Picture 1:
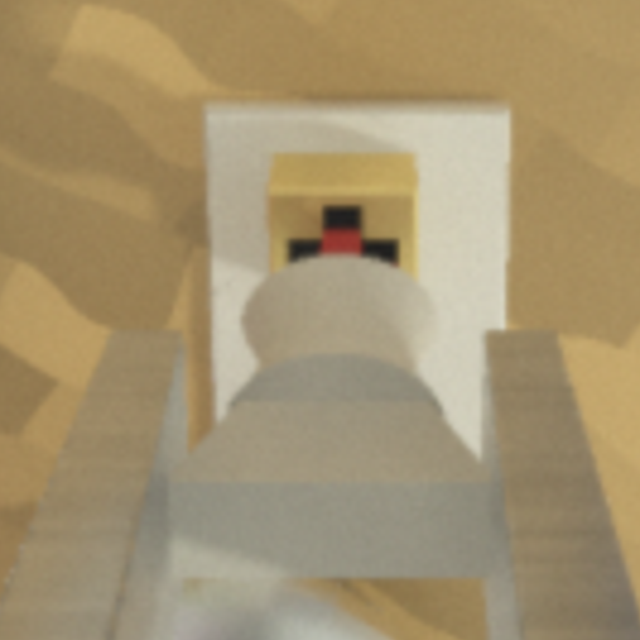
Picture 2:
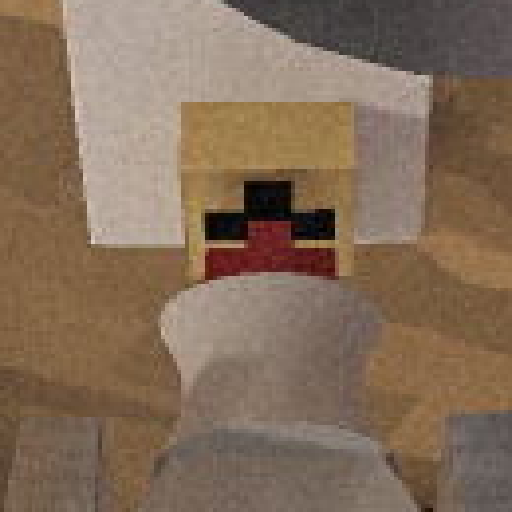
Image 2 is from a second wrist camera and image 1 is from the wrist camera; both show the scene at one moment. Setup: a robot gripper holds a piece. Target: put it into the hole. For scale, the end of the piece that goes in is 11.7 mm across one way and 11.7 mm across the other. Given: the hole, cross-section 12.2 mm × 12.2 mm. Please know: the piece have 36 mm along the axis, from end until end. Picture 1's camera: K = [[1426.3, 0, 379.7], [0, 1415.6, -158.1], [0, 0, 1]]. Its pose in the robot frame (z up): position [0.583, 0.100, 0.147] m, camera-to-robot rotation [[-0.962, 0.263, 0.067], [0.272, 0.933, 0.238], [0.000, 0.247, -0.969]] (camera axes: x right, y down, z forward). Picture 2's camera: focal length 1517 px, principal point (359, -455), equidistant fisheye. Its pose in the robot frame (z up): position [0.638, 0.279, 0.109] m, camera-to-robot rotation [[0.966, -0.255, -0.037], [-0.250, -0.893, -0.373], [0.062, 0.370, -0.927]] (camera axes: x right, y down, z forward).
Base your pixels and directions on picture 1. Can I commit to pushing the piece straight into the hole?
Yes. It's lined up and straight, so guide it straight in.
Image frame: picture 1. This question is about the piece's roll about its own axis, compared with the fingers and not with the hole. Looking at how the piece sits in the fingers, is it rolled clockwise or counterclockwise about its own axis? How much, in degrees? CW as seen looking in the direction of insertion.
0.0°
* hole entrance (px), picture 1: (343, 257)
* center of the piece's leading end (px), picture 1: (342, 280)
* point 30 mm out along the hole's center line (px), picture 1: (334, 440)
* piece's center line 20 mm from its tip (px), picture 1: (336, 400)
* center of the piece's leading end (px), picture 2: (270, 261)
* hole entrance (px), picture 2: (269, 226)
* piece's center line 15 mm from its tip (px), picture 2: (273, 391)
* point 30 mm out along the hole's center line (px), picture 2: (276, 492)
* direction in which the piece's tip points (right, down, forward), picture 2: [-0.06, -0.37, 0.93]
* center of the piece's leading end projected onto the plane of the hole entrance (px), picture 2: (269, 226)
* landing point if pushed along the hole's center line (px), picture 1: (343, 257)
